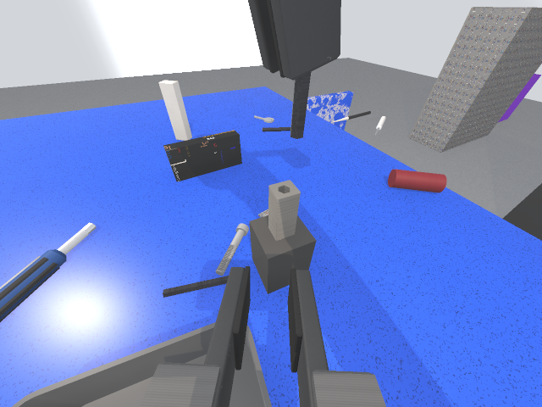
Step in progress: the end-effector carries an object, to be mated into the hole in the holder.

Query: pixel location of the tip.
(296, 135)

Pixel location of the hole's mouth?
(284, 189)

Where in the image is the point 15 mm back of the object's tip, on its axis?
(299, 104)

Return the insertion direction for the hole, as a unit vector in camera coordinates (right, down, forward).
[-0.01, 0.73, 0.68]

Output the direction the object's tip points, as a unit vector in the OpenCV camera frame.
[-0.01, 0.73, 0.68]

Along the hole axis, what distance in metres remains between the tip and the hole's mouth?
0.036 m

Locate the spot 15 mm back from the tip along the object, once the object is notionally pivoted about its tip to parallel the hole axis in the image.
(299, 104)

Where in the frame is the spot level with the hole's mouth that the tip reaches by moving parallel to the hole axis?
(291, 191)

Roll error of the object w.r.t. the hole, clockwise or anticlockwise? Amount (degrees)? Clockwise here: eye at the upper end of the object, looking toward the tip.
Unclear from this view: probably between 24° clockwise and 9° anticlockwise. A closer look or another angle would help.
